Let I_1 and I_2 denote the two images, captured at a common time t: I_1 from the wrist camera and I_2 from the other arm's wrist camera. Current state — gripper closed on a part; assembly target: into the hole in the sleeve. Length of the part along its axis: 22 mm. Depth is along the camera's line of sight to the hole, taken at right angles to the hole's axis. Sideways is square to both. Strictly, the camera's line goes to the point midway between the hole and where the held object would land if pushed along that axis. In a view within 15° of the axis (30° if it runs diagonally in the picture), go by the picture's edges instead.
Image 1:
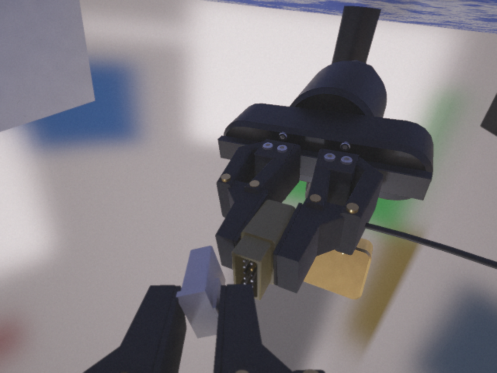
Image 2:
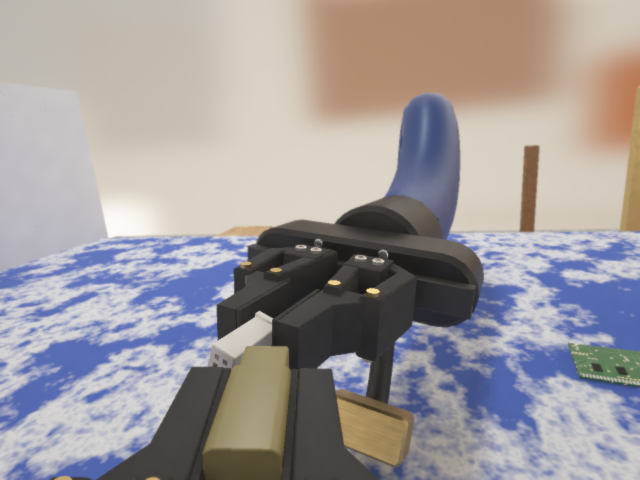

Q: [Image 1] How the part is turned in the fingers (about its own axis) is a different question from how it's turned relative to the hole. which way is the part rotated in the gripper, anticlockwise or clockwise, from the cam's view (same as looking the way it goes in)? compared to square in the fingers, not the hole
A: anticlockwise

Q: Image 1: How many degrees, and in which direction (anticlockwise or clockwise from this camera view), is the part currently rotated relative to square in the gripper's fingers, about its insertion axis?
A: 14.6°, anticlockwise

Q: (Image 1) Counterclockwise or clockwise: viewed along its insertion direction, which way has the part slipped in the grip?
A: It has slipped counterclockwise in the grip.

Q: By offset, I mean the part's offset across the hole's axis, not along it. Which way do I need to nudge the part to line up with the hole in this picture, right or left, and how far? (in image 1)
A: Right, 14 mm

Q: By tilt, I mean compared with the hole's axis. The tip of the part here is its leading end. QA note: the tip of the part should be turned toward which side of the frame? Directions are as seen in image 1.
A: Right

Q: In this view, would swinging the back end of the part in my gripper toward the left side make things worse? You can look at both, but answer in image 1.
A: No

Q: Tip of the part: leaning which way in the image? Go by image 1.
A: Left

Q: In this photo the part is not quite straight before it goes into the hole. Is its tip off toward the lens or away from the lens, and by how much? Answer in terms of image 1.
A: Away from the lens, 17.0°

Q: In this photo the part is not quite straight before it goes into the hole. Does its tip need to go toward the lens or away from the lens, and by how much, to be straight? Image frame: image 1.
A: Toward the lens, 17.0°

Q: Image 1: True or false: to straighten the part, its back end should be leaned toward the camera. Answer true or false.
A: false

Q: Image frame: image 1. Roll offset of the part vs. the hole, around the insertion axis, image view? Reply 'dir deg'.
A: ccw 14.6

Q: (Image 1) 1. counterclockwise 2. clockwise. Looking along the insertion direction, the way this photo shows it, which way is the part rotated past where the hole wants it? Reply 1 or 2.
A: 1

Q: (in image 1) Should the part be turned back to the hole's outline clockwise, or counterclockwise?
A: clockwise
